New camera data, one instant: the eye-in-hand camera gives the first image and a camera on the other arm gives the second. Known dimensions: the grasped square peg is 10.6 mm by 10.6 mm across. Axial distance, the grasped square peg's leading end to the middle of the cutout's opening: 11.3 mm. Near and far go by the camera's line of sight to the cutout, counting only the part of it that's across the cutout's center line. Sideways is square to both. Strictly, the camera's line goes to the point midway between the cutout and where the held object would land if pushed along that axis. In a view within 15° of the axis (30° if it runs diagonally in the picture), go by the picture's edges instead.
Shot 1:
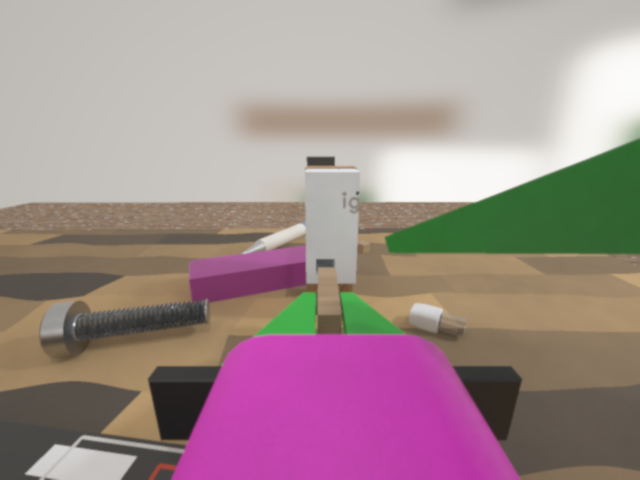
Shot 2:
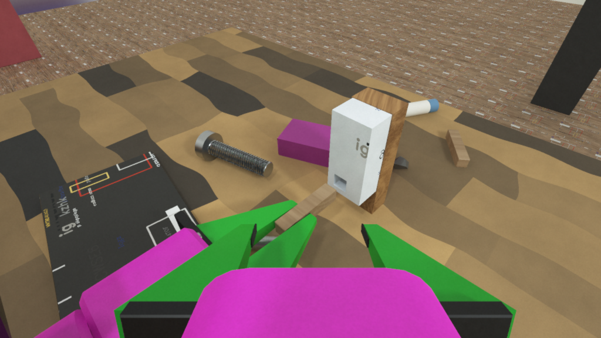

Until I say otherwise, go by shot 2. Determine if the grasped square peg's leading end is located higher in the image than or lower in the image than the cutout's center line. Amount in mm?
Lower, 0.6 mm
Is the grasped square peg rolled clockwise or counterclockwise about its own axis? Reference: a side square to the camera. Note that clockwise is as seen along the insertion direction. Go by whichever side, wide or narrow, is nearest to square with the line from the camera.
Counterclockwise
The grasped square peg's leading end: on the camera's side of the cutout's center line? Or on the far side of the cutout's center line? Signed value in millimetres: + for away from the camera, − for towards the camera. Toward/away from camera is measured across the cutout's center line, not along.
-0.2
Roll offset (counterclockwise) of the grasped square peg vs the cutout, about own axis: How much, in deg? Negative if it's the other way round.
0
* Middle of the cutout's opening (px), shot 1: (325, 267)
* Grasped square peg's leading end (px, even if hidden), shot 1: (326, 275)
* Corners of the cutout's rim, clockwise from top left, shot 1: (315, 259), (334, 259), (334, 276), (316, 276)
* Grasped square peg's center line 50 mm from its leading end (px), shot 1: (329, 321)
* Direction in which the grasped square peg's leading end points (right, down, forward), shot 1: [0.00, -0.30, 0.95]
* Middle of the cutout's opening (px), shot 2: (339, 183)
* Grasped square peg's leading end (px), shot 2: (331, 191)
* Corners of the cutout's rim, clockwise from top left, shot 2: (334, 173), (346, 181), (345, 192), (333, 184)
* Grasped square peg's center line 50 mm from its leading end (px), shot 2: (282, 229)
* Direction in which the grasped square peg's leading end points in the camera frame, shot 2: [0.71, -0.48, 0.52]
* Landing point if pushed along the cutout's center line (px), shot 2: (340, 183)
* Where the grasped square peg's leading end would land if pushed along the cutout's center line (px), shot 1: (326, 268)
